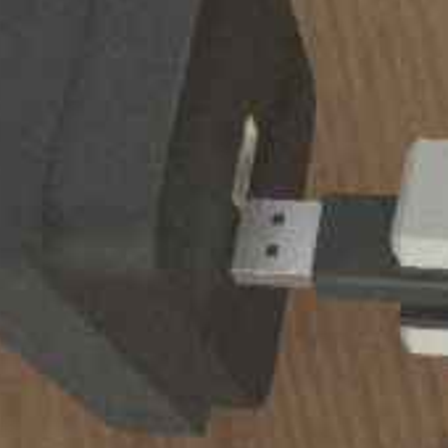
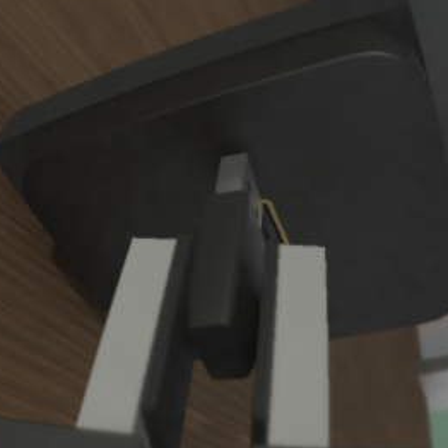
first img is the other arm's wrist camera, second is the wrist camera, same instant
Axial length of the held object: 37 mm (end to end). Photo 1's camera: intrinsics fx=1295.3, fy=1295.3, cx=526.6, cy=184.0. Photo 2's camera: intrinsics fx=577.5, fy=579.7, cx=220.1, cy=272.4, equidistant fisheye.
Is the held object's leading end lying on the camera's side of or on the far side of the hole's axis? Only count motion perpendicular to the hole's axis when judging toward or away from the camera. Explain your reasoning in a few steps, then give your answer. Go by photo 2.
Photo 2: leading end at (242,182), hole at (265,231)
Photo 1: leading end at (239,240), hole at (245,163)
Let g be the gap along the axis, d the offset away from photo 2's camera, and s the offset to the right in photo 2
s ≈ -5.3 mm
In photo 2 it looks -7.9 mm out along the axis: 0.65 g + 0.76 d + 0.03 s = -7.9
In photo 1 it looks 0.0 mm out along the axis: 0.97 g + 0.19 d - 0.15 s = 0.0
Solving: g = 1.4 mm, d = -11.4 mm
Final answer: camera's side
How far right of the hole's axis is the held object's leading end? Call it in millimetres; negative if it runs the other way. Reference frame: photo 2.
-5.3
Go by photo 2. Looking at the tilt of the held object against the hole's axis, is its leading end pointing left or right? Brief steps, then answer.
Leading end at (242,182)
30 mm back along its center line: (225,313)
If it were straight, that would be at (219,312)
The difference has a component of 6.5 px right
At about 7.35 px/mm, that's 6.5 / 7.35 = 0.9 mm
Its tail end leans asin(0.9 / 30) = 2° that way, so its leading end points left
Final answer: left
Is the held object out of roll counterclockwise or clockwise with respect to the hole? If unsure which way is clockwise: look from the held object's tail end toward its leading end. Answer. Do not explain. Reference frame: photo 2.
clockwise
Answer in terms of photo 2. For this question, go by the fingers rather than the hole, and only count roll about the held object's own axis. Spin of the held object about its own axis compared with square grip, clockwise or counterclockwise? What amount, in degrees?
counterclockwise, 14°
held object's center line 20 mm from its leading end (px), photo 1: (375,247)
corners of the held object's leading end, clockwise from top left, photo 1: (243,197), (249,212), (235,284), (228,270)
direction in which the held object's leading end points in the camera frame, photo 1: [-1.00, -0.05, 0.05]
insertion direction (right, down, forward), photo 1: [-1.00, -0.07, 0.03]
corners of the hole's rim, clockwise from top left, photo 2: (240,208), (266,202), (288,252), (263,257)
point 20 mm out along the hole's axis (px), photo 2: (255,310)
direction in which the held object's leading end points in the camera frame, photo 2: [0.11, -0.71, 0.70]
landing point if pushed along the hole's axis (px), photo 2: (243,177)
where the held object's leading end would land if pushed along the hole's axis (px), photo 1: (230,239)
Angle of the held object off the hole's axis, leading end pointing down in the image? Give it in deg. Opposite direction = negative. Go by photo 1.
1
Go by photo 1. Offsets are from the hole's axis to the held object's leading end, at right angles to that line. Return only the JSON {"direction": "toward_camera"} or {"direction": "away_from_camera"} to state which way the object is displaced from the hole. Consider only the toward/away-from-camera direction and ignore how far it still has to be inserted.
{"direction": "toward_camera"}
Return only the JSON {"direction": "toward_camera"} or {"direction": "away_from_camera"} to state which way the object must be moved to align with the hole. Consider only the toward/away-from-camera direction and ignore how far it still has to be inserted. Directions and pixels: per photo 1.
{"direction": "away_from_camera"}
